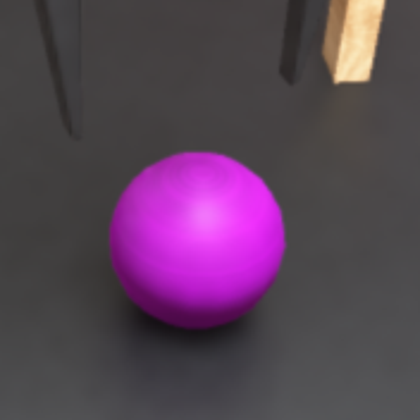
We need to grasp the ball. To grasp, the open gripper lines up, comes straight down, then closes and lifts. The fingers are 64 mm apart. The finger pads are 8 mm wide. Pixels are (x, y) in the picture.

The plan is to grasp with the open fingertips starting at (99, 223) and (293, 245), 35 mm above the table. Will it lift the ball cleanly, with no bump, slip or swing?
Yes.
